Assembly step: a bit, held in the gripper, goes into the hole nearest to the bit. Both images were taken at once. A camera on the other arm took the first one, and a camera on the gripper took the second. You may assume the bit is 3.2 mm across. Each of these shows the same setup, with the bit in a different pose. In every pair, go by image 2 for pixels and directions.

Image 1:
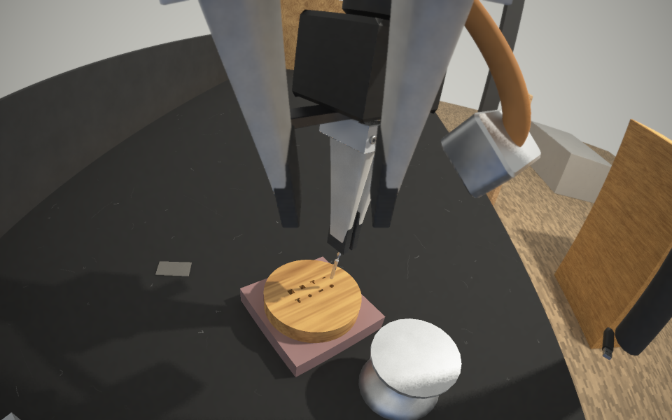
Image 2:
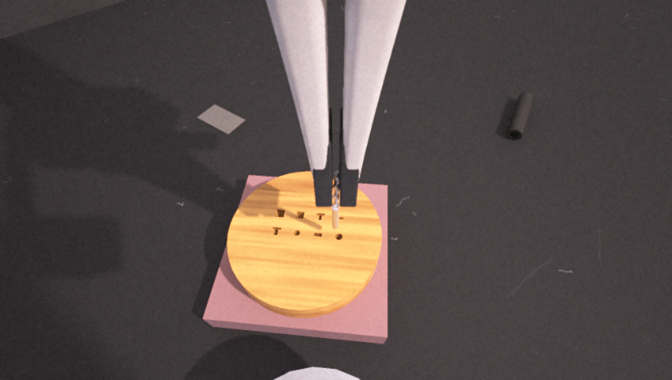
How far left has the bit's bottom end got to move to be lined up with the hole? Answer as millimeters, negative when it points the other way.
-1.9
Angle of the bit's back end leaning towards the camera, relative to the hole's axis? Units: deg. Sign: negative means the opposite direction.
6.0
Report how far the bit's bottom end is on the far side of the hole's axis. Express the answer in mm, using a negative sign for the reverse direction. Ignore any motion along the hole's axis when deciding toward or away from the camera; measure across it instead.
0.1
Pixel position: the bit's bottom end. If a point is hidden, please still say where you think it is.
(335, 226)
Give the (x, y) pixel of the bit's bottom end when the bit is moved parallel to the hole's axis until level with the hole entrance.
(335, 236)

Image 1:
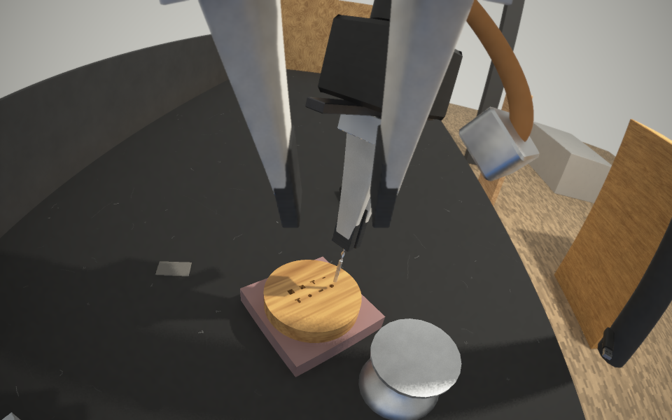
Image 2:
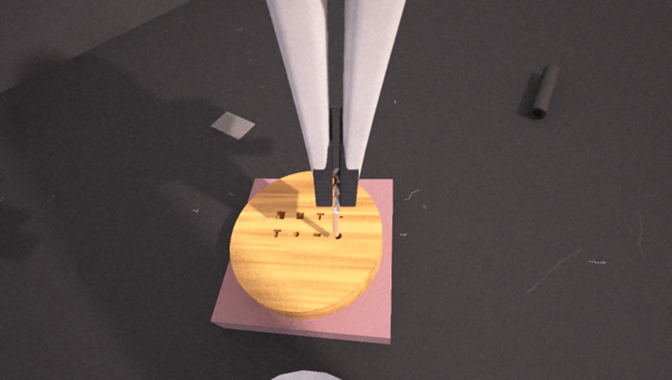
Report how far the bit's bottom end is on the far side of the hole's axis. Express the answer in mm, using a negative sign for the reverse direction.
-2.7
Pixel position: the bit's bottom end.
(335, 234)
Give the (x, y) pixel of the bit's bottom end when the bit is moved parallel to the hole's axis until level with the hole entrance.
(337, 240)

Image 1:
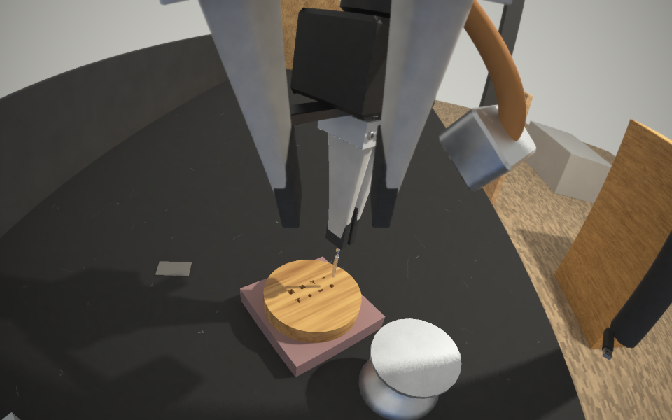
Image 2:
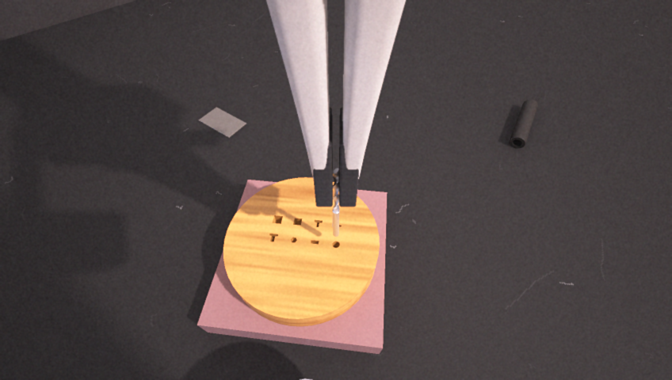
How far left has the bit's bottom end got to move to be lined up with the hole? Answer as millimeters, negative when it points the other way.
0.0
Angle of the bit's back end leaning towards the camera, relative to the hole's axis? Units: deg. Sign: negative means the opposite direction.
0.0
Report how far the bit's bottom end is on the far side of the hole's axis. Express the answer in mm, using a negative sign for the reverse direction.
0.0
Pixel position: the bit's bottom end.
(335, 234)
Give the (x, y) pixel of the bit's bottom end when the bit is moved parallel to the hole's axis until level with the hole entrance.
(335, 244)

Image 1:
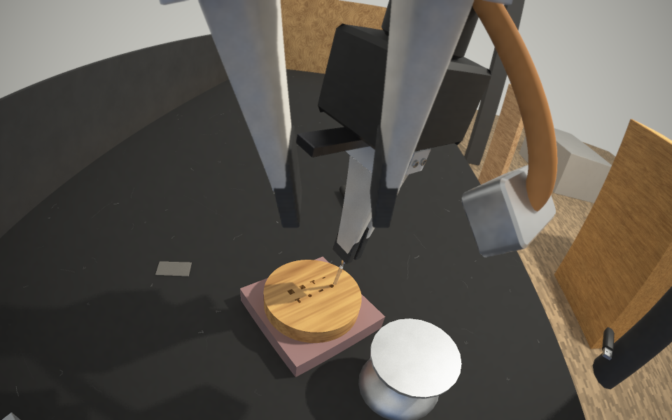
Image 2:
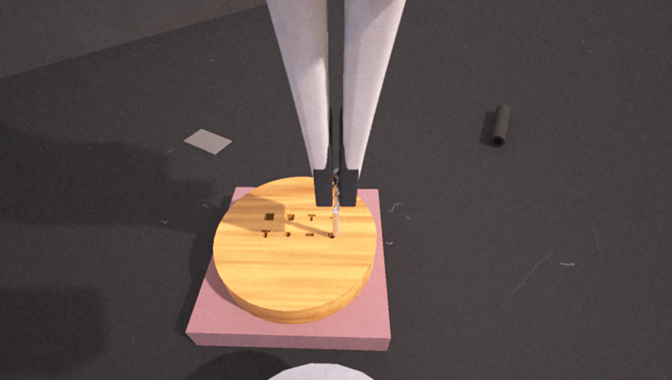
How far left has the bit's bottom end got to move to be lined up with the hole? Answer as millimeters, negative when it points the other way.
2.2
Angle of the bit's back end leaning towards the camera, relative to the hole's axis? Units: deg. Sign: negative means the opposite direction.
8.3
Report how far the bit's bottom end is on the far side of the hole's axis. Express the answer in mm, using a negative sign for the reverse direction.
-1.5
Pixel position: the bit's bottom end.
(335, 234)
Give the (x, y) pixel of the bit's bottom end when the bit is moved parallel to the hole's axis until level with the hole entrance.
(335, 237)

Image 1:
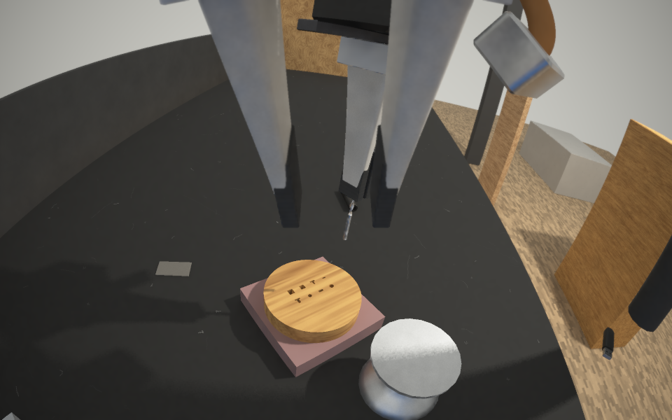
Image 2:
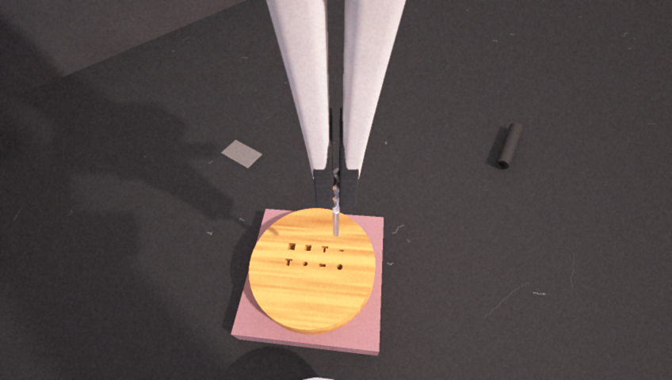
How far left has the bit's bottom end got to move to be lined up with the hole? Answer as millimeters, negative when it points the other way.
0.2
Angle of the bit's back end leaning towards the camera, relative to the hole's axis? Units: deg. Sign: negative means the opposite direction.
-0.7
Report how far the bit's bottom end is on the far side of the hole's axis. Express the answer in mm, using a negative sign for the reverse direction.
-3.9
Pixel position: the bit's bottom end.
(335, 234)
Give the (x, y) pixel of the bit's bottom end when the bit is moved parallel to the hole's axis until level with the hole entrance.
(340, 272)

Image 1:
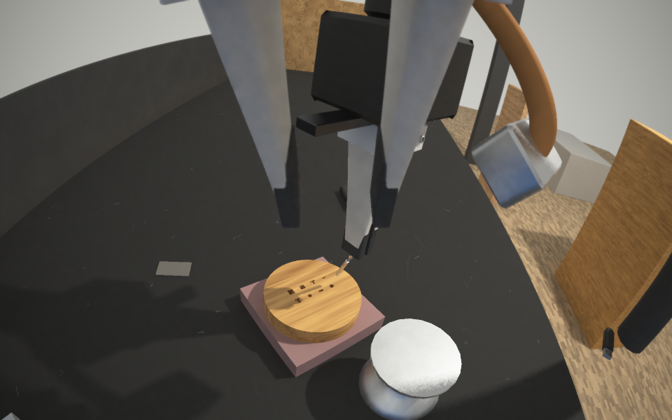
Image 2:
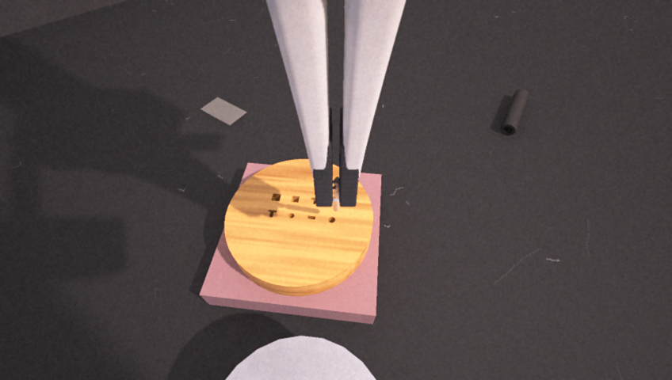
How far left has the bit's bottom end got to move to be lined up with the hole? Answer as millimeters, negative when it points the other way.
2.5
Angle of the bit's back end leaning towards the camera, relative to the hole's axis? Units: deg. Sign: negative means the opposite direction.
20.6
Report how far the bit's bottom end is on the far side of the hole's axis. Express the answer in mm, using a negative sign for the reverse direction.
-1.5
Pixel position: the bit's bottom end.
(336, 208)
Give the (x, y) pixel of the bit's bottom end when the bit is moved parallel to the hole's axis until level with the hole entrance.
(336, 221)
